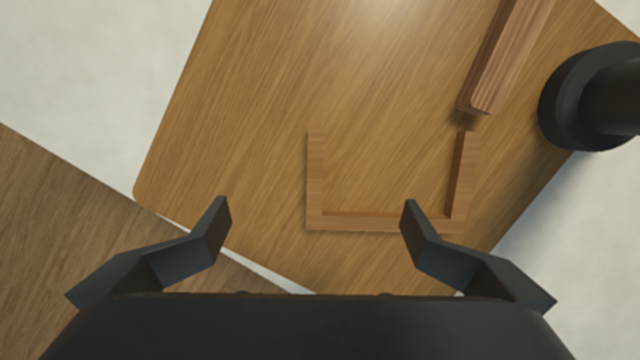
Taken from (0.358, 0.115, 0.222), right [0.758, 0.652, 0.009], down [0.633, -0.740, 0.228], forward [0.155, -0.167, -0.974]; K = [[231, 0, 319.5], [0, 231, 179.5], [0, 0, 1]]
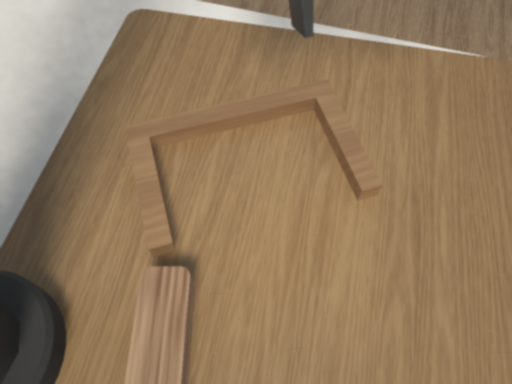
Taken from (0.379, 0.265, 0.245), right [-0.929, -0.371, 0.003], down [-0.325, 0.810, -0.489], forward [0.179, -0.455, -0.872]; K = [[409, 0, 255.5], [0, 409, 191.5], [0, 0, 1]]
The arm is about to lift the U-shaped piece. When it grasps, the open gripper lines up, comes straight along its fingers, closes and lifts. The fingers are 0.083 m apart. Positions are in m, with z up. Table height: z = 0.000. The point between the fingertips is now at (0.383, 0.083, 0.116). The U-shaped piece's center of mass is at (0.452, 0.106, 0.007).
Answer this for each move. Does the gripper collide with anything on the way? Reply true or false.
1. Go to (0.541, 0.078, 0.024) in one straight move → false
